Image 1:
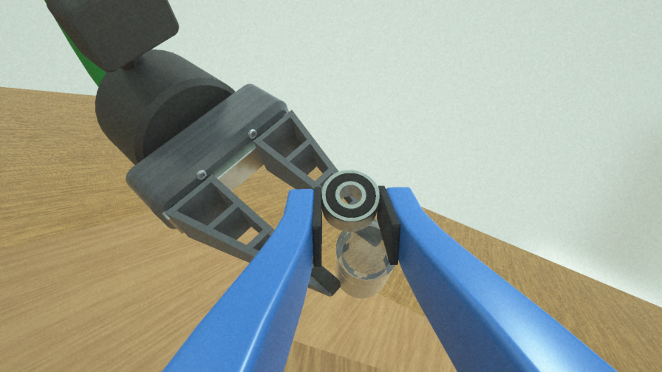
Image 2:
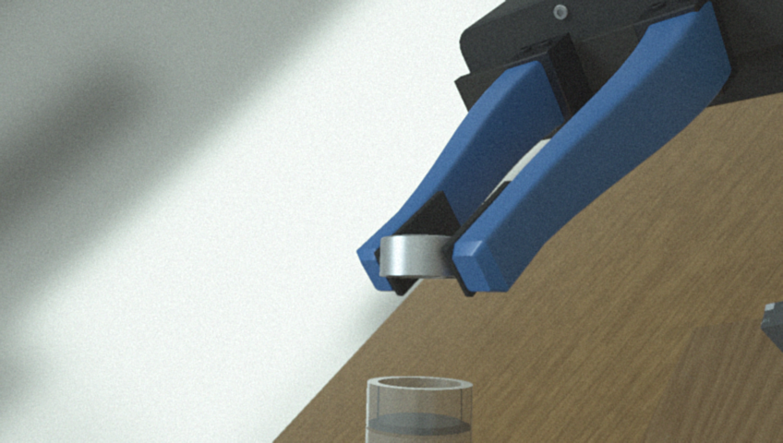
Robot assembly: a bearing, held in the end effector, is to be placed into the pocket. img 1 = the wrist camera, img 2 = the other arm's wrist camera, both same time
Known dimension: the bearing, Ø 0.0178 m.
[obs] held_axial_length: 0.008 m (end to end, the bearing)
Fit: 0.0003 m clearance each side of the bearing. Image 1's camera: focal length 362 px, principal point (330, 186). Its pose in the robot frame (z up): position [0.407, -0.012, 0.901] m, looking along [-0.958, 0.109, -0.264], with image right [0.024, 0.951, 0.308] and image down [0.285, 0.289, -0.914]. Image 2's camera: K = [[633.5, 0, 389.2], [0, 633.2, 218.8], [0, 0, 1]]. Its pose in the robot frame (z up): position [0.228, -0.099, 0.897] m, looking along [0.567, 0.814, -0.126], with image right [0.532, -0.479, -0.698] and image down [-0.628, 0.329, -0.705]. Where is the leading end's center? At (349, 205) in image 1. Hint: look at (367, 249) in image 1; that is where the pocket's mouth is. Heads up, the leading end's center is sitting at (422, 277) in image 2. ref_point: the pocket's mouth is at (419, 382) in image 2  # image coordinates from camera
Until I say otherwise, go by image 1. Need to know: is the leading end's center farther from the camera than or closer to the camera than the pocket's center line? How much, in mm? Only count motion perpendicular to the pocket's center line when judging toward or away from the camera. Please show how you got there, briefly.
Image 1: leading end at (349, 205), pocket at (367, 249)
Image 2: leading end at (422, 277), pocket at (419, 382)
Let g be the gap along the axis, d the offset away from image 1's camera, and s the offset to the right in image 1
s ≈ -8.7 mm
In image 1 it looks 11.5 mm out along the axis: 0.33 g + 0.94 d + 0.09 s = 11.5
In image 2 it looks 21.2 mm out along the axis: 0.99 g - 0.06 d + 0.1 s = 21.2
Solving: g = 22.6 mm, d = 5.1 mm
Final answer: 5.1 mm farther
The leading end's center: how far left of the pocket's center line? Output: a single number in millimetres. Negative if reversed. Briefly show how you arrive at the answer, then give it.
Leading end at (349, 205), pocket at (367, 249)
Gap along the axis ≈ 22.5 mm
Pushed straight in, it lands at (346, 231)
Its miss has a component of 23.5 px left
Scale that way ≈ 2.72 px/mm
Offset = 23.5 / 2.72 = 8.6 mm
Final answer: 8.6
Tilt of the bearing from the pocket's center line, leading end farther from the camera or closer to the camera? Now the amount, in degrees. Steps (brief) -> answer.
Leading end at (349, 205)
10 mm back along its center line: (351, 191)
If it were straight, that would be at (351, 191)
The difference has a component of 0.0 px farther from the camera
At about 3.01 px/mm, that's 0.0 / 3.01 = 0.0 mm
Its back end leans asin(0.0 / 10) = 0° that way
Final answer: 0°
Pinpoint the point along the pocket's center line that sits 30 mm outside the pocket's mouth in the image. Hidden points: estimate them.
(376, 216)
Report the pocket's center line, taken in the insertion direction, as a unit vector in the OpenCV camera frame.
[0.00, 0.47, 0.88]
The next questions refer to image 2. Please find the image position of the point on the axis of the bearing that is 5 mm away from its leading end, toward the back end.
(423, 253)
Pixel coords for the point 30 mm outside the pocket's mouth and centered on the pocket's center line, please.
(422, 245)
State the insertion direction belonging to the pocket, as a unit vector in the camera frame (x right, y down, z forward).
[-0.03, 0.99, -0.13]
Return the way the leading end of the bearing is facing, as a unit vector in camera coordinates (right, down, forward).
[-0.03, 0.99, -0.13]
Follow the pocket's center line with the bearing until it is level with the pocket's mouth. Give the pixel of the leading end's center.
(420, 388)
